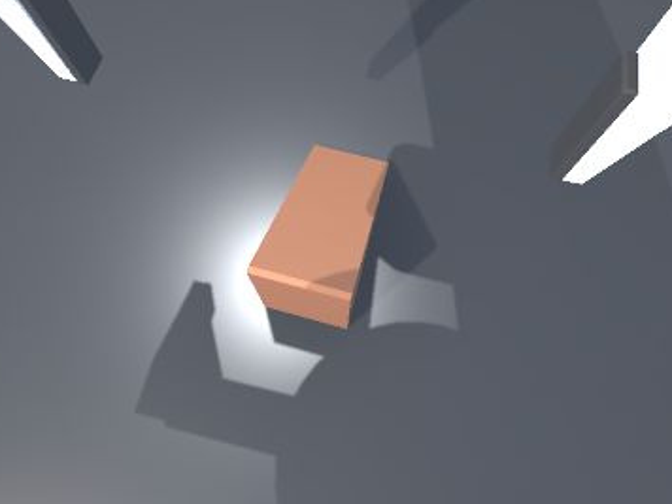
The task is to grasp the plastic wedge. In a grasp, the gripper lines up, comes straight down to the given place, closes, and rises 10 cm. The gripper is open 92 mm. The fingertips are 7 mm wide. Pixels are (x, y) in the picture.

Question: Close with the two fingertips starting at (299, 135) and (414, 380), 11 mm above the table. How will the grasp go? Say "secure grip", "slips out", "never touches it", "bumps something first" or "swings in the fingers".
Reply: slips out
